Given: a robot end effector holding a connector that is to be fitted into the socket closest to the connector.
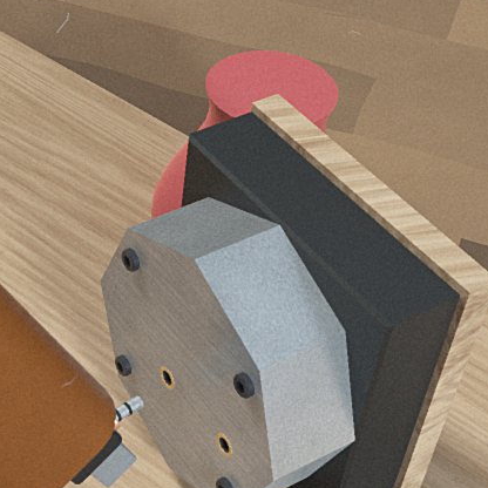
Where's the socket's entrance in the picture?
x=167, y=377

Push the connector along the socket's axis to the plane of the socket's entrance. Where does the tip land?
x=171, y=387

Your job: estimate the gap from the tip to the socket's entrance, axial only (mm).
9 mm

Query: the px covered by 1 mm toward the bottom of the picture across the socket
3.8

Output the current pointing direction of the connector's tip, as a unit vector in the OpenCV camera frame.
[0.80, -0.43, 0.42]

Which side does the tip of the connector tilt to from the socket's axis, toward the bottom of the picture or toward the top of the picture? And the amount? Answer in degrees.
up, 5°

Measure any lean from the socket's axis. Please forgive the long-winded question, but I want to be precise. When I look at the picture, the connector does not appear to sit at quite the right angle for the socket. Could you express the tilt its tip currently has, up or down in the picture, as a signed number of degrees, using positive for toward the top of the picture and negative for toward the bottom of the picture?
+5°

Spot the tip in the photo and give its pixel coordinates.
x=141, y=401
